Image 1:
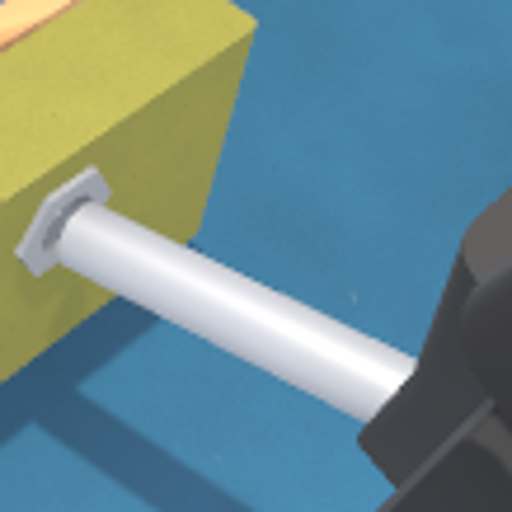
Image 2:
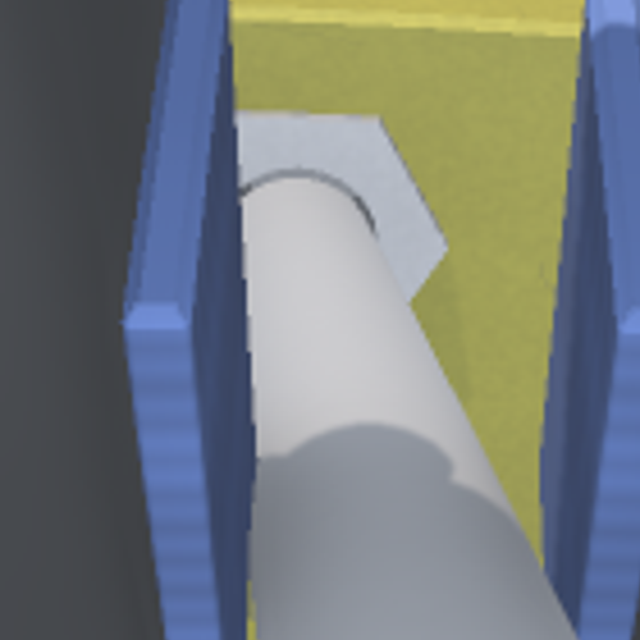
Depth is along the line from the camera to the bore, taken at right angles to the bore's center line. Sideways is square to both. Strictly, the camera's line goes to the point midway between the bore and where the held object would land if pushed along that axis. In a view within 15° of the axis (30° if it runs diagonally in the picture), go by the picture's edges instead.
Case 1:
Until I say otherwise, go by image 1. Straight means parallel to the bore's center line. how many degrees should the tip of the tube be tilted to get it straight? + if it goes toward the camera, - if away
+6.6°

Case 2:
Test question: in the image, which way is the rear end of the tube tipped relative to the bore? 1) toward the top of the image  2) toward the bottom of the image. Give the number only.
1

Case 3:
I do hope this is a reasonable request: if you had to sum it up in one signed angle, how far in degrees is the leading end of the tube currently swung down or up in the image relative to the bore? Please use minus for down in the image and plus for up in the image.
-11.6°

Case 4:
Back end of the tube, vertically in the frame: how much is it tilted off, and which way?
11.6°, up
